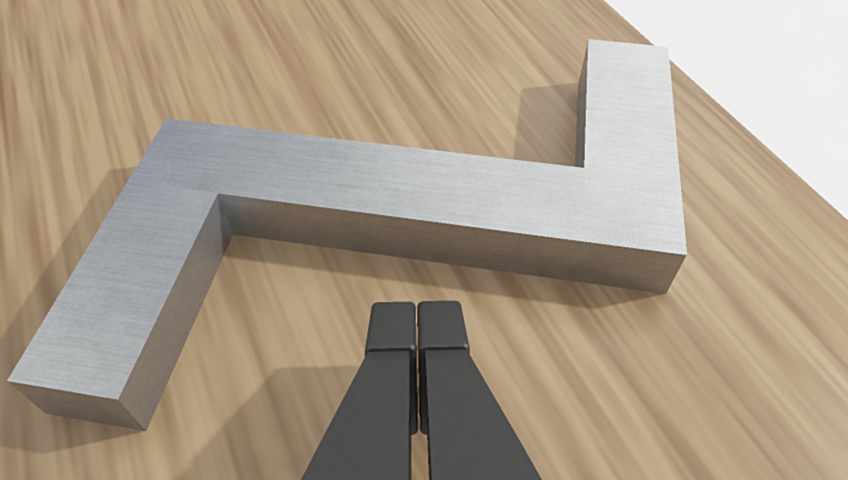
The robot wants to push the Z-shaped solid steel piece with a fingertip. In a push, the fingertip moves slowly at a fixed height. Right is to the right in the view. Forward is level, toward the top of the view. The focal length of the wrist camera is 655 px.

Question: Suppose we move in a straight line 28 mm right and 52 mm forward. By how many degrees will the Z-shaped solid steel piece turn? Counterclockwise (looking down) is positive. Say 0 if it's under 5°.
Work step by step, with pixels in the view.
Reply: The push goes from (417, 341) to (522, 170).
In the view, it goes mostly up.
The center of mass is at (404, 202). Projected to the push's height, it's at (404, 192).
The push's line passes right of the center of mass.
Pushing up, right of the center of mass, turns it counterclockwise.
Answer: 15

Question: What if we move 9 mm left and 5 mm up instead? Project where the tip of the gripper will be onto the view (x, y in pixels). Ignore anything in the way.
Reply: (377, 329)
